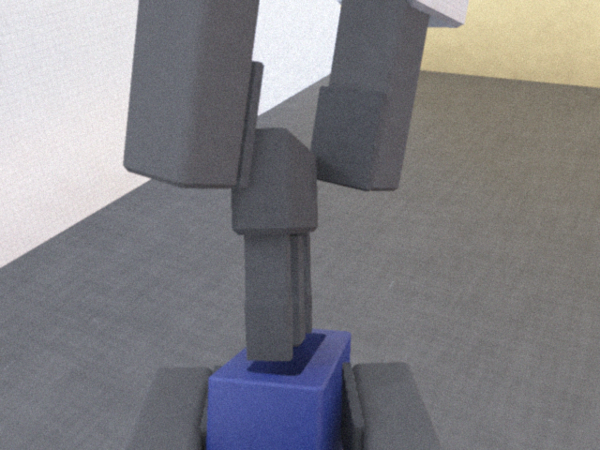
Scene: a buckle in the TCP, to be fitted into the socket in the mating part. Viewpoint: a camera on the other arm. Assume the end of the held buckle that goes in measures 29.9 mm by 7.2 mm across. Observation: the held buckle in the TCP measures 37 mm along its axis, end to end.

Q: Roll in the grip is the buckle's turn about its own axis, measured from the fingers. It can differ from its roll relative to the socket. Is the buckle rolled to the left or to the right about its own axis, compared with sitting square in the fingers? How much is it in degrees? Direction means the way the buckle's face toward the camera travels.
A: Right, 32 degrees
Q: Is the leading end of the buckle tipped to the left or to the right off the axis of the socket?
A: Right
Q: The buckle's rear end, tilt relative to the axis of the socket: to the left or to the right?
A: Left
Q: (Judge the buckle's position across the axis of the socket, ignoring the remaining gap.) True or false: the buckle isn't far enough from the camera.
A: False
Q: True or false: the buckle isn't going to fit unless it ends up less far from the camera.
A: True
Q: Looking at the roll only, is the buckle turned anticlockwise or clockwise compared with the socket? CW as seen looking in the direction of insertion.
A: Anticlockwise
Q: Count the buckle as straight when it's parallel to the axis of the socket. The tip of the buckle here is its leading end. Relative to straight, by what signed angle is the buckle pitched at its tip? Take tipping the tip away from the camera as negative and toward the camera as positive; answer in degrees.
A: +2°
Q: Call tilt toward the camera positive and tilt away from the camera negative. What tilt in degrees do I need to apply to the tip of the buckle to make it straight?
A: -2°
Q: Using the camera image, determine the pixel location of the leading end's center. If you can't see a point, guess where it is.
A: (283, 343)
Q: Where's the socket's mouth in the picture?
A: (291, 350)
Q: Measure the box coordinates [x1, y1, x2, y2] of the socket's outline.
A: [243, 330, 327, 376]
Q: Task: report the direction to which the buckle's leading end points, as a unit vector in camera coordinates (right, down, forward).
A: [0.02, 1.00, 0.00]
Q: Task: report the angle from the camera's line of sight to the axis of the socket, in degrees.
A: 76 degrees
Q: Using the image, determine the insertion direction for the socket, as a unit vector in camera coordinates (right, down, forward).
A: [-0.04, 1.00, 0.03]
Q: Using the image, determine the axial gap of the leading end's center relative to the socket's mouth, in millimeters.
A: 0.7 mm
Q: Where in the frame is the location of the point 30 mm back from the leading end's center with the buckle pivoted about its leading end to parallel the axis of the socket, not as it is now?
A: (289, 179)
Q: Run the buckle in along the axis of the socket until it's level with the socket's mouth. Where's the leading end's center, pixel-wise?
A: (283, 347)
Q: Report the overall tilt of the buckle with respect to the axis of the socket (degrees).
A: 4 degrees
